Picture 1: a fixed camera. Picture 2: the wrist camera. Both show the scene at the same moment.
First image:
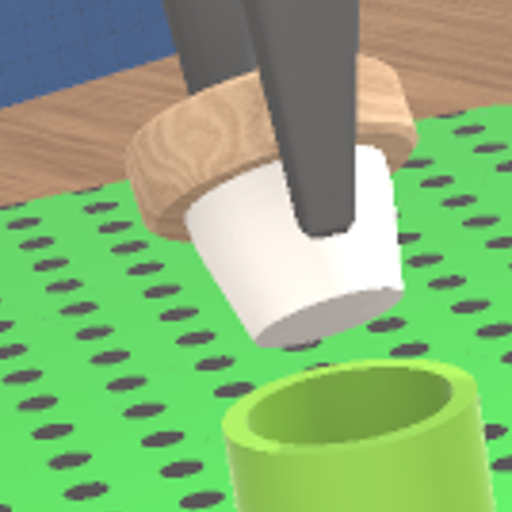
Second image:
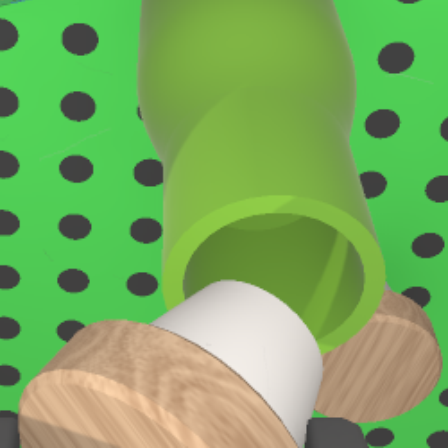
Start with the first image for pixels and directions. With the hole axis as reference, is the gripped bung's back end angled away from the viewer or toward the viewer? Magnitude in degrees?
Away, 32.0°

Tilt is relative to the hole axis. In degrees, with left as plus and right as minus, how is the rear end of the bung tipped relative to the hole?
+9.5°

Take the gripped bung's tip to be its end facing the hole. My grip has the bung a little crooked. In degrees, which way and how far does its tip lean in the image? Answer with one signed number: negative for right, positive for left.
-9.5°

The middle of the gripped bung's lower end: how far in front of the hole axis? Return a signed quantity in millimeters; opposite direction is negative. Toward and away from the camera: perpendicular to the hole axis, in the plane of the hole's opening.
-3
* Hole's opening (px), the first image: (349, 404)
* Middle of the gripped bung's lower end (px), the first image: (329, 317)
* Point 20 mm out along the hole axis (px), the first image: (324, 246)
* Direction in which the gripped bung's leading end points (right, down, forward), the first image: [0.34, 0.92, -0.20]
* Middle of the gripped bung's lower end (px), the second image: (256, 341)
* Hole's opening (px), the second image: (273, 284)
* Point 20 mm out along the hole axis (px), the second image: (290, 405)
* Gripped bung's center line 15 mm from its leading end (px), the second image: (193, 427)
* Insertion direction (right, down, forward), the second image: [0.00, -0.46, 0.89]
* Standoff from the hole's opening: 10 mm
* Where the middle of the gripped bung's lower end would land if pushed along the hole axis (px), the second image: (250, 284)
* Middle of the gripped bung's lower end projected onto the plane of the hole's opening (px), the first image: (341, 397)

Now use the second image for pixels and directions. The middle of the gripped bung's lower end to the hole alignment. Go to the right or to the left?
Right

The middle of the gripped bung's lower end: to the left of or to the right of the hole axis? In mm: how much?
Left, 3 mm
